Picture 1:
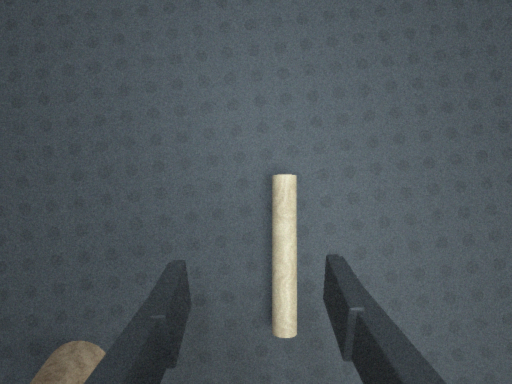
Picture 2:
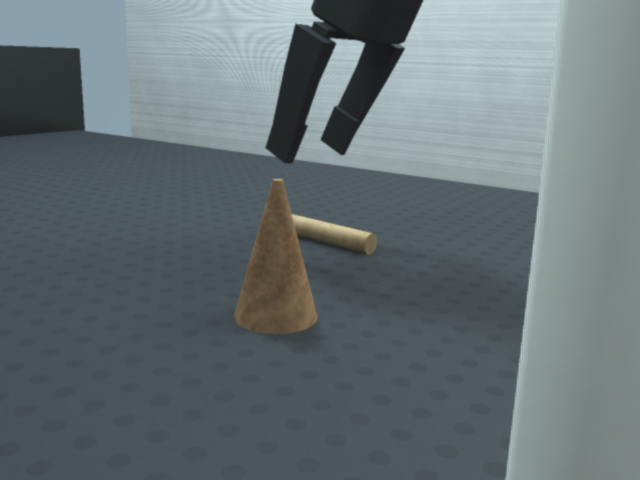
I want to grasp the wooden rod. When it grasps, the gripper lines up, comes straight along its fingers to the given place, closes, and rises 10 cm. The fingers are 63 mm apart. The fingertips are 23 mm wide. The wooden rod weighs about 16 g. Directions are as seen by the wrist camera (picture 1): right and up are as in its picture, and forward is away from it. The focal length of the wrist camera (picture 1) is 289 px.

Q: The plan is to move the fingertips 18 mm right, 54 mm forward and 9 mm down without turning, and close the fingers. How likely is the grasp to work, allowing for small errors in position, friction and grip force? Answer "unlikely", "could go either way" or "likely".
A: unlikely

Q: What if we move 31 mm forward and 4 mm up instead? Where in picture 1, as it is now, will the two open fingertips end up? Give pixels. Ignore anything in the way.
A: (201, 258) and (311, 254)

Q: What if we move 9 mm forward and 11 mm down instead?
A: (193, 298) and (319, 293)

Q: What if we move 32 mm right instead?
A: (257, 282) and (392, 277)

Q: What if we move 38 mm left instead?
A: (106, 282) and (242, 277)

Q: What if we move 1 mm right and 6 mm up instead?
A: (191, 269) and (326, 264)

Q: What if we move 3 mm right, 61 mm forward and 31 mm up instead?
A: (214, 208) and (307, 205)

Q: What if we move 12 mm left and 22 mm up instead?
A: (162, 235) and (297, 230)
